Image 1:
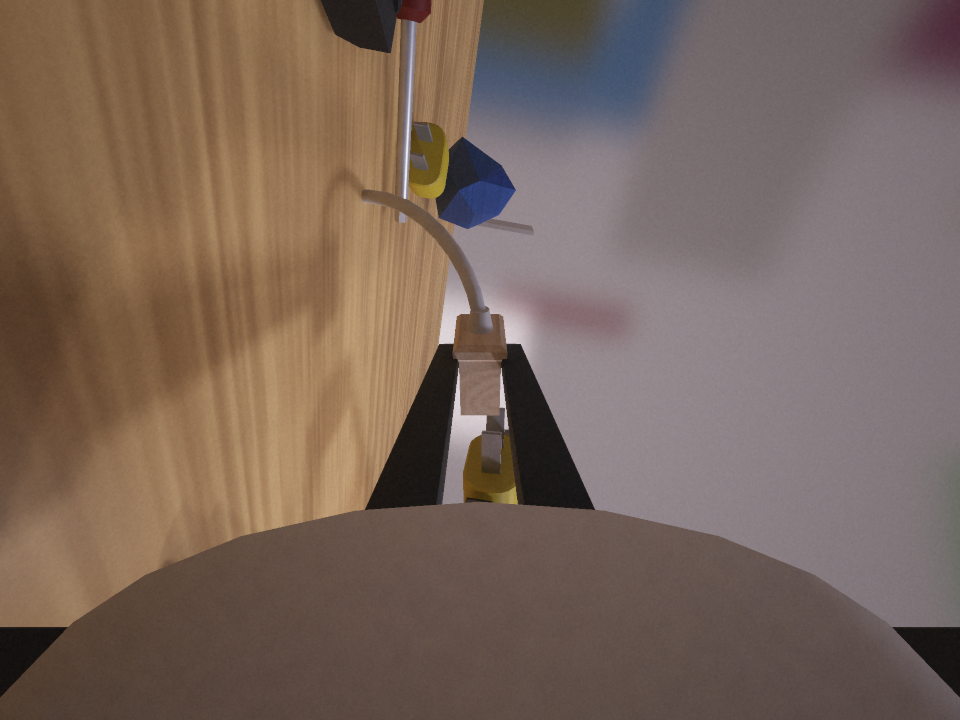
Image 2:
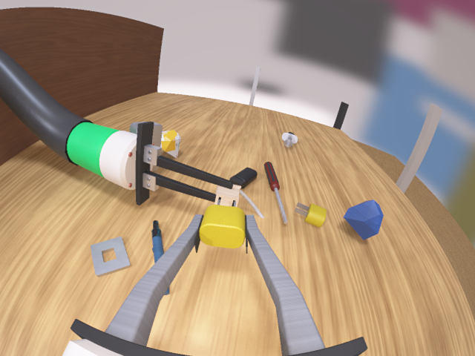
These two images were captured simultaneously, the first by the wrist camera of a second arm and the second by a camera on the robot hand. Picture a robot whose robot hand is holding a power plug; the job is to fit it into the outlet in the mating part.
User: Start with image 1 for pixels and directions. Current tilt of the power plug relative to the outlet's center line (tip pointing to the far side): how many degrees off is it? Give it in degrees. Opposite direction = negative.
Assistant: 1
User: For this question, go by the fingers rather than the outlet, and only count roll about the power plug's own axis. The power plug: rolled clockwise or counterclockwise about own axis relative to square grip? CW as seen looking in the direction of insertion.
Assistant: Clockwise
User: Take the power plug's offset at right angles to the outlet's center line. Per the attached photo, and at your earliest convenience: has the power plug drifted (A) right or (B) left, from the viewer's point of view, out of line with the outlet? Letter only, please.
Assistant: A
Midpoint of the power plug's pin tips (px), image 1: (493, 419)
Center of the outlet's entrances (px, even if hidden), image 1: (479, 396)
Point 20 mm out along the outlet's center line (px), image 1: (479, 443)
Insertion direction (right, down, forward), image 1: [0.00, -0.85, -0.52]
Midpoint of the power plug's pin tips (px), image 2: (226, 203)
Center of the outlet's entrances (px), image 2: (226, 202)
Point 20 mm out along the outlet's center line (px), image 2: (224, 215)
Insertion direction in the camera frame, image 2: [0.02, -0.40, 0.91]
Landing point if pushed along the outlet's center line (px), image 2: (227, 197)
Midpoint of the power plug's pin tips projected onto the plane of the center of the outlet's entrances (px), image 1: (494, 395)
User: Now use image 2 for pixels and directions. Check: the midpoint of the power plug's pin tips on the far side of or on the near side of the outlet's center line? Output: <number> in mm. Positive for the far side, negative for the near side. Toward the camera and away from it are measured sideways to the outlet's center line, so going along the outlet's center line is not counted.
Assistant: -5
